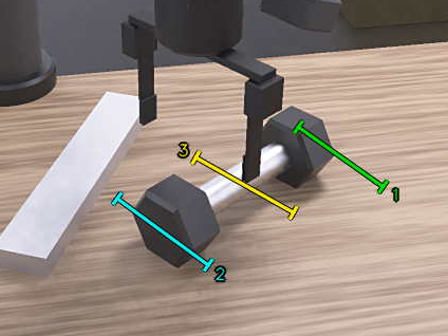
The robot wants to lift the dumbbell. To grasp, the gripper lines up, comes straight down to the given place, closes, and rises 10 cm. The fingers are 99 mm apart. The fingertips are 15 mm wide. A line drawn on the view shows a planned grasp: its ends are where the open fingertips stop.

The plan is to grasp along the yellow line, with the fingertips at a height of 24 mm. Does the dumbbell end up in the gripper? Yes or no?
Yes
